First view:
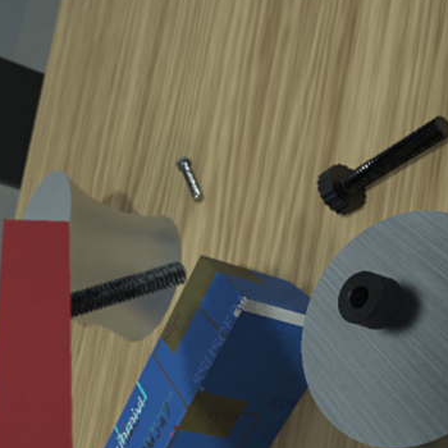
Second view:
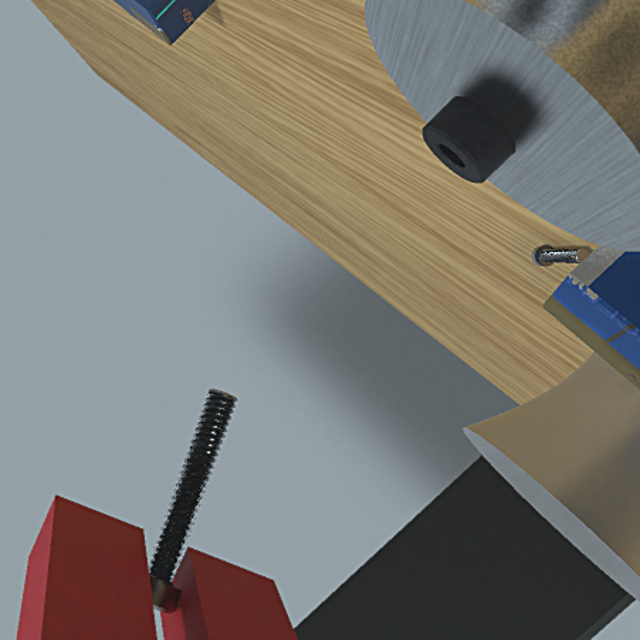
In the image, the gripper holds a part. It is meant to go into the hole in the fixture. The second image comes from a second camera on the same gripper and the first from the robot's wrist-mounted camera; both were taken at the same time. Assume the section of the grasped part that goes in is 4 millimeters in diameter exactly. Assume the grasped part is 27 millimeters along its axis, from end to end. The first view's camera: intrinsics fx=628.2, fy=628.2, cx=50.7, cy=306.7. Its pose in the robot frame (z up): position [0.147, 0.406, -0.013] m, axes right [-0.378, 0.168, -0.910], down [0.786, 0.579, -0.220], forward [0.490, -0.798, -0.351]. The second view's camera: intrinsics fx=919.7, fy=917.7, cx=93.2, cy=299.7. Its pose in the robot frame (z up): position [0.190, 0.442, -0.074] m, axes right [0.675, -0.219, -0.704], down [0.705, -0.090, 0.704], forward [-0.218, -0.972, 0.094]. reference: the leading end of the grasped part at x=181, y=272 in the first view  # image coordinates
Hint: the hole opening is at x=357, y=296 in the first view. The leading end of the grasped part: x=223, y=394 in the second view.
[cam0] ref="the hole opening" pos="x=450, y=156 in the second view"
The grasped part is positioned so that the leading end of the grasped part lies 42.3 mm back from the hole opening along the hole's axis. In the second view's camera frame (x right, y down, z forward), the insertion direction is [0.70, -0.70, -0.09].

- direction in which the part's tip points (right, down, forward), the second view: [0.36, -0.91, 0.22]
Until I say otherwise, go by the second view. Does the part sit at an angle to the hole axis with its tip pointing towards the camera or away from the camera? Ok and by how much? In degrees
14.8° away
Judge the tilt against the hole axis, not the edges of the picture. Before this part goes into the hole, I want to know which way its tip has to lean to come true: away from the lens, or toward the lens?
Toward the lens
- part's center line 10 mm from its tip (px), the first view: x=125, y=289
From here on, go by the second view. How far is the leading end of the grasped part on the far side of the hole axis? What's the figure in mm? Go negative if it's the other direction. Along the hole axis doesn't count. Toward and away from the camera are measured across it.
-7.2
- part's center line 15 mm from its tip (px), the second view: x=183, y=507
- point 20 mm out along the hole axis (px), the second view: x=338, y=265
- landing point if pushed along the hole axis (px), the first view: x=372, y=326
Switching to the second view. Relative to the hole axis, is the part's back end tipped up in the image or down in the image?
down
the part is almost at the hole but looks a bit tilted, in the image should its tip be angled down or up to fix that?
its tip should be angled down.
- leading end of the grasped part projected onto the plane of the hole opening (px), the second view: x=472, y=153
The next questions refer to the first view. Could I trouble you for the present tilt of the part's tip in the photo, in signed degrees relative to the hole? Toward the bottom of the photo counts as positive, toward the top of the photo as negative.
-29.4°
